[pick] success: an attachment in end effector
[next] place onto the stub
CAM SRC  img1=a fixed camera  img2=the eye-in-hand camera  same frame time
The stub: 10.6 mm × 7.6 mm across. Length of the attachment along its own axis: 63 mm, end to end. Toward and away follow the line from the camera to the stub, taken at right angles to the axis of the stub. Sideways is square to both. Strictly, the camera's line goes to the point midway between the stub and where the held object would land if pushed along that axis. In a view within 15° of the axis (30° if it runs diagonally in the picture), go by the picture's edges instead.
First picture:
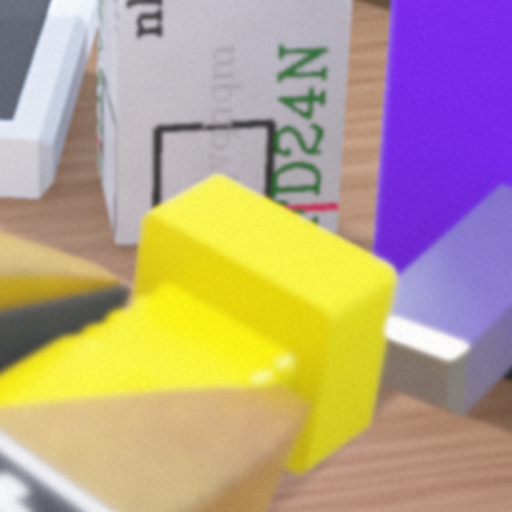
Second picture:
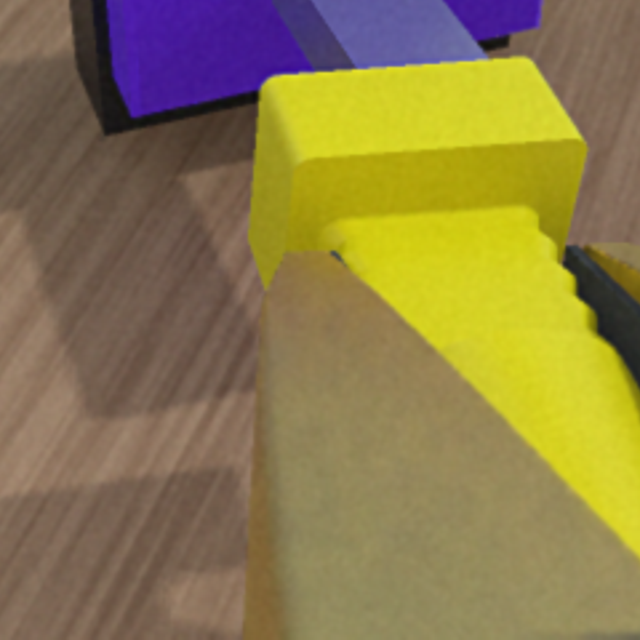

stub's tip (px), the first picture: [406, 367]
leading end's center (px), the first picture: [292, 300]
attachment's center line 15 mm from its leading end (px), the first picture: [181, 371]
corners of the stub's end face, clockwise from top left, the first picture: [368, 328], [450, 358], [445, 407], [364, 377]
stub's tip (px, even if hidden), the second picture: [455, 146]
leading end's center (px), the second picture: [385, 154]
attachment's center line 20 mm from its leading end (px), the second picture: [481, 355]
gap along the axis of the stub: 6 mm
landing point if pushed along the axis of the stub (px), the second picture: [354, 106]
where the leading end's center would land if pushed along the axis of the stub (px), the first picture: [326, 271]

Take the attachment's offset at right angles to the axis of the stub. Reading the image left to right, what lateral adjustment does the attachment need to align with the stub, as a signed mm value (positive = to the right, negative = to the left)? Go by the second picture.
+5 mm

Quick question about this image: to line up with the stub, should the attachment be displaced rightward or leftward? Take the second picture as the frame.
It should be displaced rightward.

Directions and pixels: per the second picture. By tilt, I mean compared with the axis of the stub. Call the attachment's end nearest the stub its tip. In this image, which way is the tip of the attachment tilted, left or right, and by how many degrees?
Right, 5 degrees

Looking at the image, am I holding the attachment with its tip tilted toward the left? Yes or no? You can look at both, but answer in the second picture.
No

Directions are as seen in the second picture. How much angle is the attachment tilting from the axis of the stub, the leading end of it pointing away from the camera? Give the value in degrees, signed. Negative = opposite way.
4

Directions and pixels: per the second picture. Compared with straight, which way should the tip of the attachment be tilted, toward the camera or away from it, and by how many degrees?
Toward the camera, 4°

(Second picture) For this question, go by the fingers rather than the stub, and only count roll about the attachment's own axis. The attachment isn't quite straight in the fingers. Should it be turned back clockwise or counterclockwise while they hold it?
It should be turned back clockwise, 4 degrees.

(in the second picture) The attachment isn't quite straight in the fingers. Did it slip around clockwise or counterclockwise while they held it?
It slipped around counterclockwise, 4 degrees.

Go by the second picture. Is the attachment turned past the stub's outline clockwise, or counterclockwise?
clockwise

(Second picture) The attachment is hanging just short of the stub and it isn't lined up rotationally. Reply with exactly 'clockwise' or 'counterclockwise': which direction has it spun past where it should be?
clockwise

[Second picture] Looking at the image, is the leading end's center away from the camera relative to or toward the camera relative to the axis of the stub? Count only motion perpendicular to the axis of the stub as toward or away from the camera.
toward

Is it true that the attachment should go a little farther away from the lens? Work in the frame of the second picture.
Yes

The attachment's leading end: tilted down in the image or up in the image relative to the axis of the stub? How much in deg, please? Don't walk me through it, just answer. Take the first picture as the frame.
down, 6°

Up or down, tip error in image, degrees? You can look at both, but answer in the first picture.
Down 6°
